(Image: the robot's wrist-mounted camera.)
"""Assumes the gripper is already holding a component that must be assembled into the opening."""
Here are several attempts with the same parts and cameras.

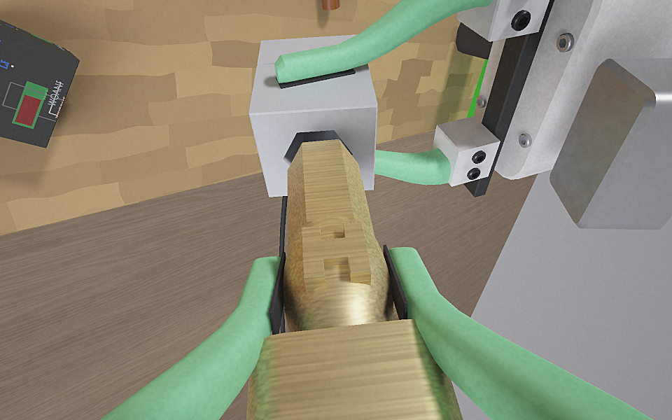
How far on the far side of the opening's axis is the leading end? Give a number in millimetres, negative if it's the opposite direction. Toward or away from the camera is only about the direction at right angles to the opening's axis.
-1.3
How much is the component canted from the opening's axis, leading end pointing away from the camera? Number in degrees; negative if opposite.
2
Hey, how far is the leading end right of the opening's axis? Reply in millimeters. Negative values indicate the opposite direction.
1.2
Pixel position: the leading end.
(322, 165)
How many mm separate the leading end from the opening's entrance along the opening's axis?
5.1 mm

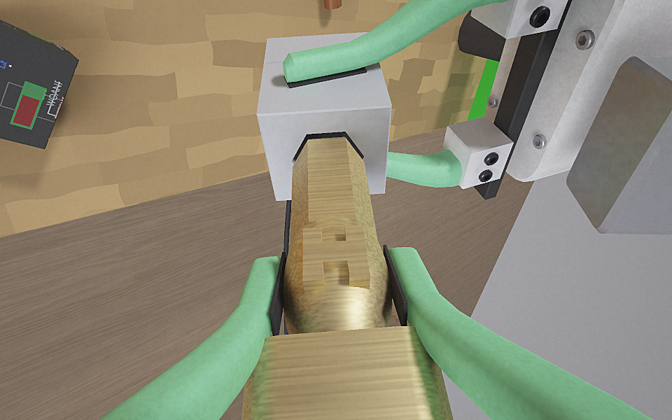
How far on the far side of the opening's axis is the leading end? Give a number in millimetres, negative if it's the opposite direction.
0.1
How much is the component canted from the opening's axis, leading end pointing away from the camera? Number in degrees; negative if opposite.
0
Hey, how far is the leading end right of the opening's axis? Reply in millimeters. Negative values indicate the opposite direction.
0.0
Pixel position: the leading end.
(328, 162)
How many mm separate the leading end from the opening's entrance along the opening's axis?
1.1 mm

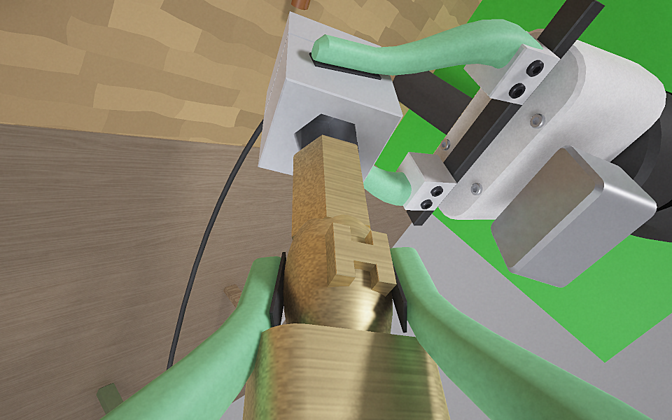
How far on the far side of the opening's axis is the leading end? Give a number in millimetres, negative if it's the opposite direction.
0.0
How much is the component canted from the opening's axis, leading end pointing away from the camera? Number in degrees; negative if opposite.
0
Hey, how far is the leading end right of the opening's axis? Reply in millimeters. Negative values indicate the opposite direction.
-0.1
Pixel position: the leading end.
(328, 162)
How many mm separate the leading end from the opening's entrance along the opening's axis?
8.1 mm

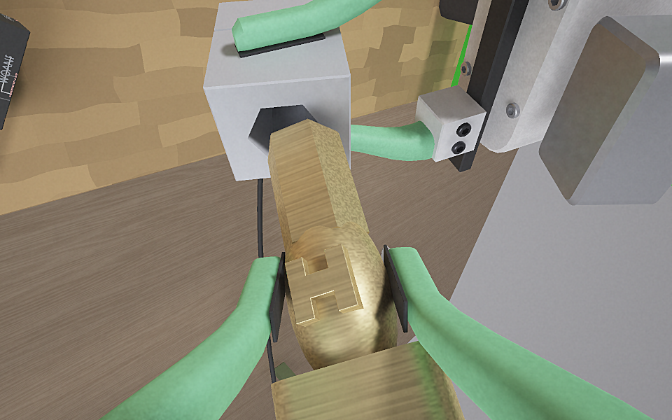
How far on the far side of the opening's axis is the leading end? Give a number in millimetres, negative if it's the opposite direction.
0.2
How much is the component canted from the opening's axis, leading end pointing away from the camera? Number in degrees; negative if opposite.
-11
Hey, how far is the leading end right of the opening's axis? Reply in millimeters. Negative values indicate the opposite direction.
3.6
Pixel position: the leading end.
(301, 144)
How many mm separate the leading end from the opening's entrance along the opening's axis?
3.5 mm

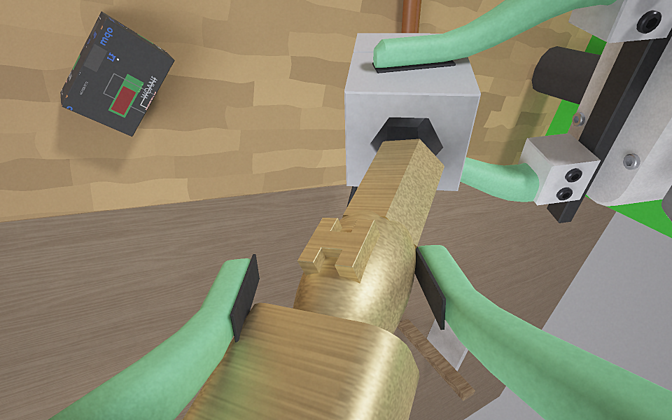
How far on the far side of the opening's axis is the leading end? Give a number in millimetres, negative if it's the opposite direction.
2.7
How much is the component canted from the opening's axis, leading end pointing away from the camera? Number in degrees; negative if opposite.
-2
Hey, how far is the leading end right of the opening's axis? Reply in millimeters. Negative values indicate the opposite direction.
0.5
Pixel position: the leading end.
(408, 165)
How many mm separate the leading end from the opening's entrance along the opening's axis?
4.8 mm

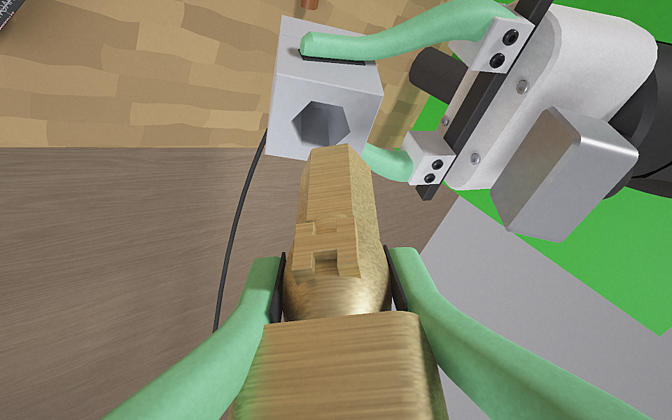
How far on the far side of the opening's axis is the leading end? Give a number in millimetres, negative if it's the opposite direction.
-2.2
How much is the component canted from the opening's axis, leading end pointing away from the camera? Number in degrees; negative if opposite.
6
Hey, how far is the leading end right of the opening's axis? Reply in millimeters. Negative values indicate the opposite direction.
3.1
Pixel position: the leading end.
(335, 170)
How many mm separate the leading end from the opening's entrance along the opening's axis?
23.4 mm

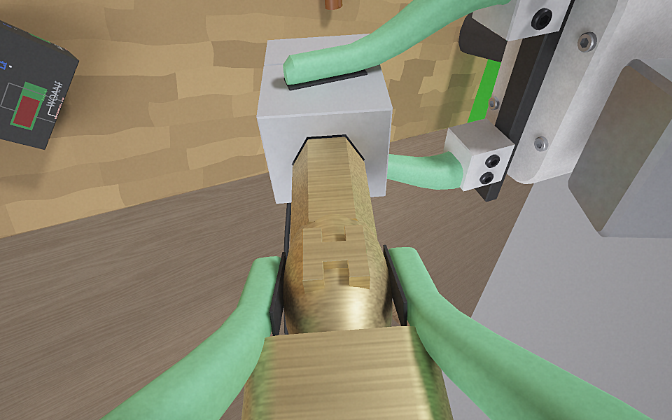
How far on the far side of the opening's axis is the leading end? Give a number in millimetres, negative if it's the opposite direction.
0.0
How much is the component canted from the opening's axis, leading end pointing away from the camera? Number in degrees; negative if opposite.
0
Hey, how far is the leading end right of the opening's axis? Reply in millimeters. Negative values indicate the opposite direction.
0.0
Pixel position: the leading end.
(328, 162)
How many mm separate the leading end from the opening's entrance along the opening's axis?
0.1 mm

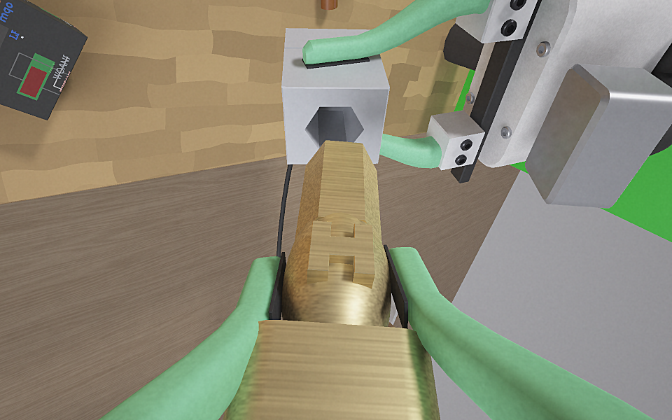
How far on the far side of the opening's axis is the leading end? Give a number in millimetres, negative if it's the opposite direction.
-6.1
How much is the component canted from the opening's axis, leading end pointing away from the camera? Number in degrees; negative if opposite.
3
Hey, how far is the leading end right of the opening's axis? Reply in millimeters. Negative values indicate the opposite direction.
0.9
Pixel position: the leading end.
(341, 166)
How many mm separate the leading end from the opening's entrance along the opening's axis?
25.1 mm
